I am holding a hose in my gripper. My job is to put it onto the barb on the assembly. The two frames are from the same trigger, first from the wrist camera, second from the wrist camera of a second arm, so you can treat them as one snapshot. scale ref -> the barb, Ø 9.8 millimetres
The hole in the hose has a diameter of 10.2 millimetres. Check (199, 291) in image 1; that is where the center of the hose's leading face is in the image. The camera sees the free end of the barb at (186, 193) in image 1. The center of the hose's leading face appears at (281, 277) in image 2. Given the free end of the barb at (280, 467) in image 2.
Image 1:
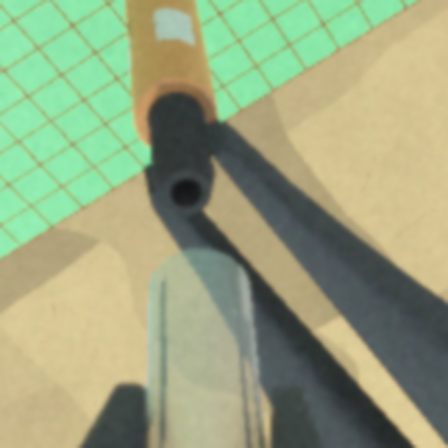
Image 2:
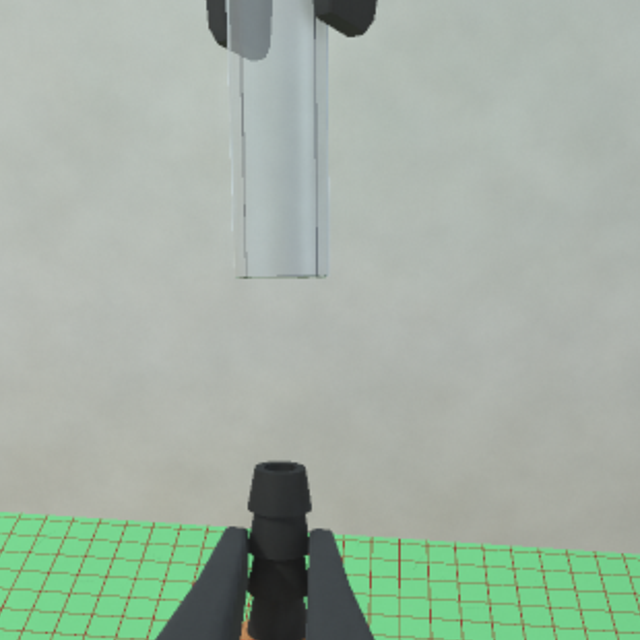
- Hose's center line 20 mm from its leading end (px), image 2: (279, 126)
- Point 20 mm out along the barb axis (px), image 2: (281, 332)
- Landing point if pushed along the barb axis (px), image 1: (185, 193)
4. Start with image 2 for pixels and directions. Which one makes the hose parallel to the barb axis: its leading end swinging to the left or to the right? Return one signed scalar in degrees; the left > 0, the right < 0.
2
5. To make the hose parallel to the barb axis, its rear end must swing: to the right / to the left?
Right
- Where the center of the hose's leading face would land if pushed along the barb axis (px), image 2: (279, 467)
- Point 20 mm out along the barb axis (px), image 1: (195, 261)
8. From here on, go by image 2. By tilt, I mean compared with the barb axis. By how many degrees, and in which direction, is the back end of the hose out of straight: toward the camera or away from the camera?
2°, away from the camera
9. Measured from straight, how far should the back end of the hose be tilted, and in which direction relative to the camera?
2°, toward the camera
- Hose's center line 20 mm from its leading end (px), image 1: (202, 377)
